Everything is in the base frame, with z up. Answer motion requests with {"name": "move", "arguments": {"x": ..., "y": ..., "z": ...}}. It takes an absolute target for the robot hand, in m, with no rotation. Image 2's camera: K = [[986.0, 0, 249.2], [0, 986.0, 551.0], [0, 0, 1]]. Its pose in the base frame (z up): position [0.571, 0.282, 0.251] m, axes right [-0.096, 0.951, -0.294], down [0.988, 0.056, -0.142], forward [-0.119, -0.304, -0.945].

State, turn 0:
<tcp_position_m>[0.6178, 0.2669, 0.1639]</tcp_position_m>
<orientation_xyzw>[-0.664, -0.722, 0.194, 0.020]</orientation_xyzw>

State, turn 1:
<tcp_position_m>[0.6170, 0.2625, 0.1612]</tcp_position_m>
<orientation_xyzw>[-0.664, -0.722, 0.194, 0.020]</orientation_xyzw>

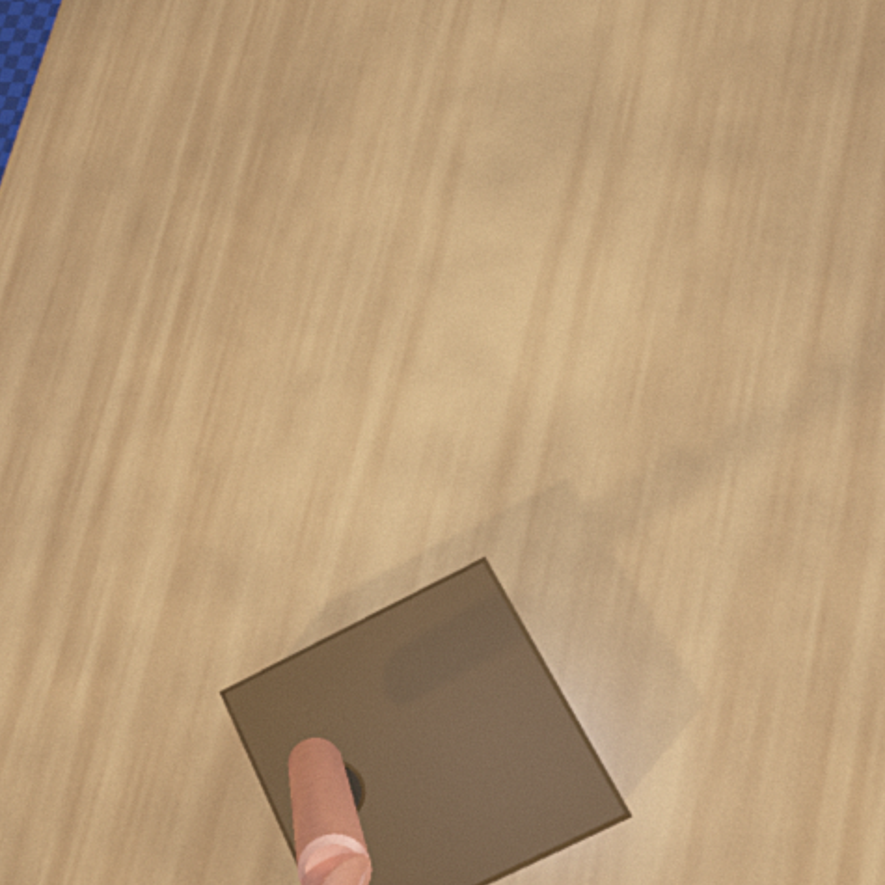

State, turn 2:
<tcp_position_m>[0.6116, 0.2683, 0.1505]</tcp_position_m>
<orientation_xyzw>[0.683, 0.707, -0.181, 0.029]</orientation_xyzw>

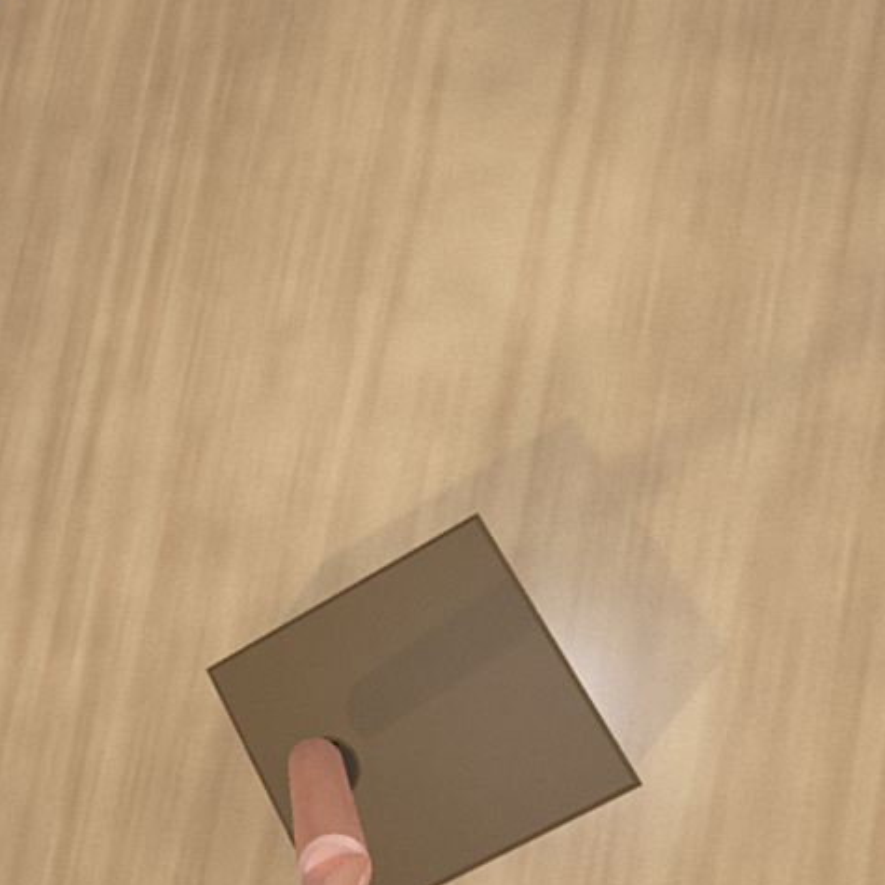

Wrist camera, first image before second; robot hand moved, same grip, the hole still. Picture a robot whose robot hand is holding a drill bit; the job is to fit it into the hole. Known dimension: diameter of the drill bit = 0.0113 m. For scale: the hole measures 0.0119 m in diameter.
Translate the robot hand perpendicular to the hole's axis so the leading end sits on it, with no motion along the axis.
{"name": "move", "arguments": {"x": 0.6135, "y": 0.2686, "z": 0.1505}}

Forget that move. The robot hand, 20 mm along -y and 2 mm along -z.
{"name": "move", "arguments": {"x": 0.6116, "y": 0.2483, "z": 0.1485}}
